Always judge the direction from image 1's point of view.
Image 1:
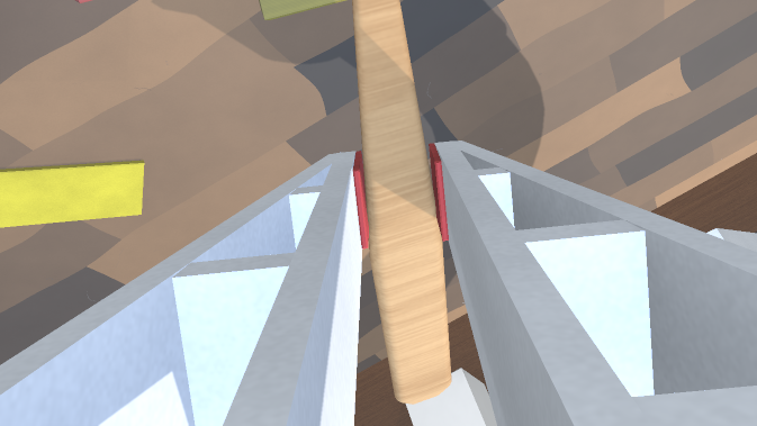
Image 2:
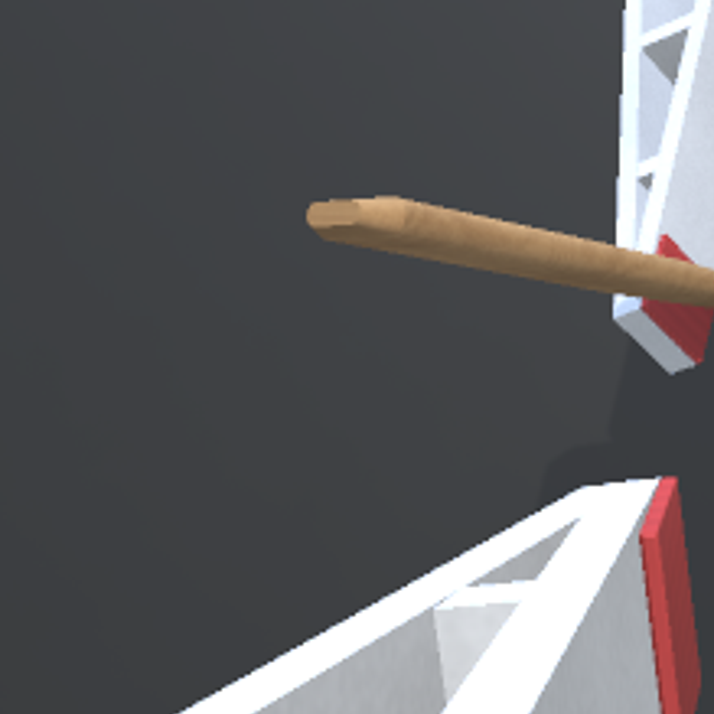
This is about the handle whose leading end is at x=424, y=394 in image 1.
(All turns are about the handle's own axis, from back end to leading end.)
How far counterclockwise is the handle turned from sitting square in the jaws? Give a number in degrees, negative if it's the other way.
14.5
